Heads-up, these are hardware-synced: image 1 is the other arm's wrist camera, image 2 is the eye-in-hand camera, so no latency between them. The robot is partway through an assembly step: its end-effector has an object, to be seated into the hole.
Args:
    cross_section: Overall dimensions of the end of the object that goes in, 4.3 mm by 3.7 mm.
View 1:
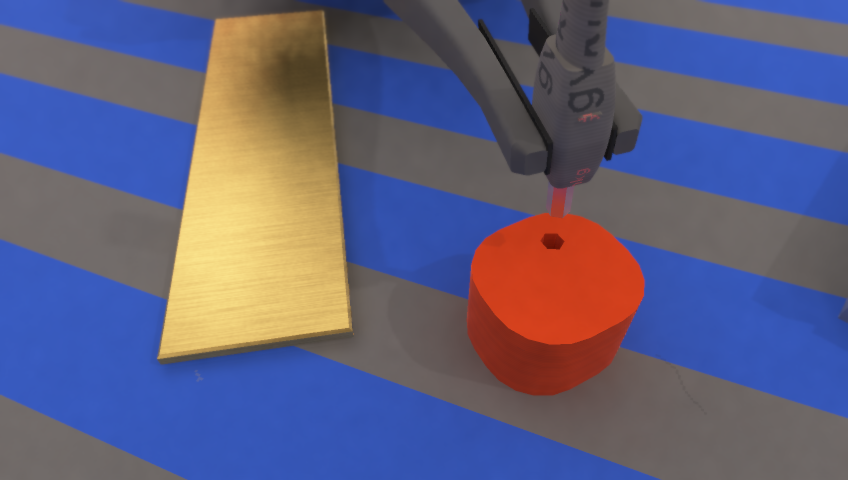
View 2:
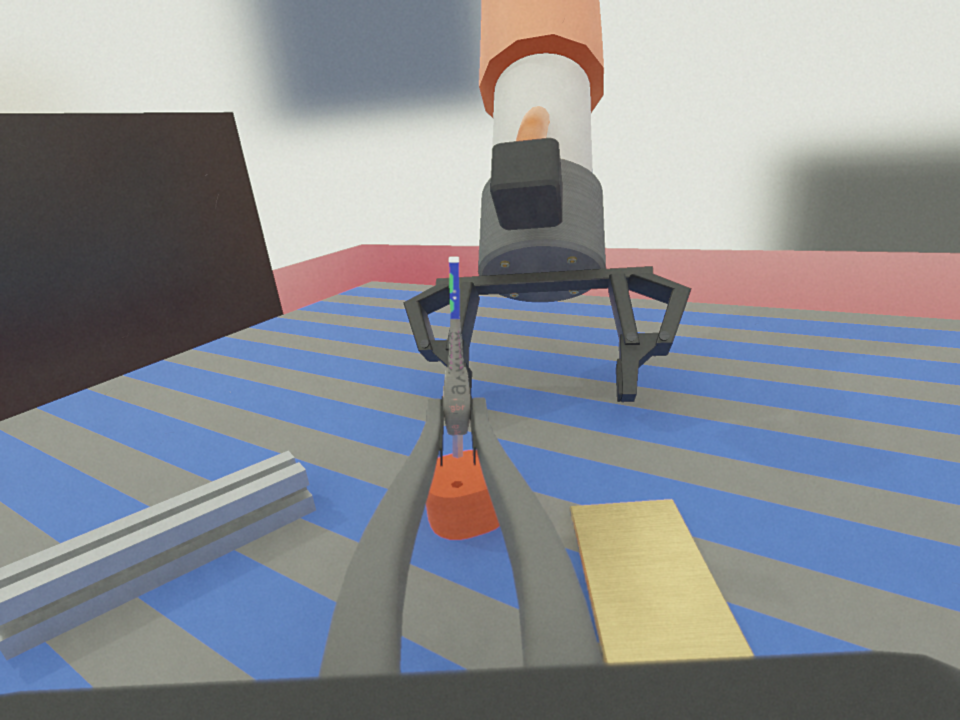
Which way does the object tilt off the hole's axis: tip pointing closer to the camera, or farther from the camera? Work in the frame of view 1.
farther

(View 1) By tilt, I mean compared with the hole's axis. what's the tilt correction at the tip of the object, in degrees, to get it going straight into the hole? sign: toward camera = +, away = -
+4°

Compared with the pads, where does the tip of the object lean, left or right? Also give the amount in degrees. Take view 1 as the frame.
0°

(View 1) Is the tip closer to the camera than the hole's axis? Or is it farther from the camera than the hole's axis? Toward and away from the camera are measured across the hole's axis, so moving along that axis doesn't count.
closer

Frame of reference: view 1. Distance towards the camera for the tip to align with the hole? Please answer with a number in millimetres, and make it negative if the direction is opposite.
-2

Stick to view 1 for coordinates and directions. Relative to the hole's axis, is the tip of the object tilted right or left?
right

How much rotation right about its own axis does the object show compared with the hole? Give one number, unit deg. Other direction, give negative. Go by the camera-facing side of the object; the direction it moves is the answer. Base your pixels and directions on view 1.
-15

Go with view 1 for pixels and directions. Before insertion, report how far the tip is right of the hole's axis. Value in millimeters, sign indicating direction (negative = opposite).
0
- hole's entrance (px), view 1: (552, 241)
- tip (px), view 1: (557, 210)
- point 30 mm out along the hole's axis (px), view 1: (583, 115)
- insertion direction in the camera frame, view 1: [0.01, 0.67, 0.74]
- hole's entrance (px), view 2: (457, 484)
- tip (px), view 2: (457, 455)
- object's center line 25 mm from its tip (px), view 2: (456, 392)
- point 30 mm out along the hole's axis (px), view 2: (447, 411)
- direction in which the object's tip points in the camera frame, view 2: [0.00, 0.93, 0.36]
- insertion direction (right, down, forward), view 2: [0.09, 0.92, 0.38]
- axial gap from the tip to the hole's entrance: 11 mm
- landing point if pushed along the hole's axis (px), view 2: (461, 480)
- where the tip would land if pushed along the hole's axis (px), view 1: (548, 249)

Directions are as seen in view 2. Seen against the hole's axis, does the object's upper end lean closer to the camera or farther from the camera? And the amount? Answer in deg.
1° farther
